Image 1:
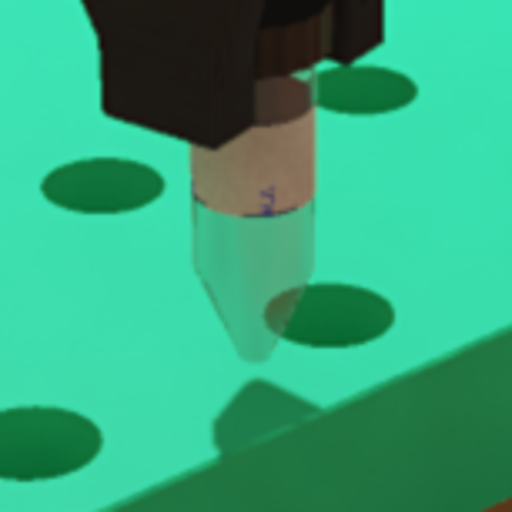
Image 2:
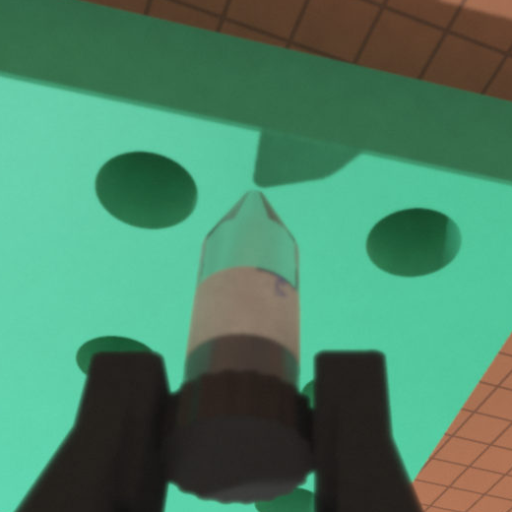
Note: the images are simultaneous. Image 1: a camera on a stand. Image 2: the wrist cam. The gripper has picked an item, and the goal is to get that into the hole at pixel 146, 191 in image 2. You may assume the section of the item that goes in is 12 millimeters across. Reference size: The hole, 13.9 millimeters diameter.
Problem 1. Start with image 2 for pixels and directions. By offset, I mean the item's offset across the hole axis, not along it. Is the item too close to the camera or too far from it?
Too close
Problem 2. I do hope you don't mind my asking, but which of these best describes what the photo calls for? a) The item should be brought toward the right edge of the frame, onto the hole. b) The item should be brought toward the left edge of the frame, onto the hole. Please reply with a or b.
b
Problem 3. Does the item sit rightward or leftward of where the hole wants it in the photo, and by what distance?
Rightward, 14 mm
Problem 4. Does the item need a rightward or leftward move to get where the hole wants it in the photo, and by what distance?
Leftward, 14 mm
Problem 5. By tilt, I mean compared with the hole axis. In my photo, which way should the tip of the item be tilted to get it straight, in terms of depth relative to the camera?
Toward the camera
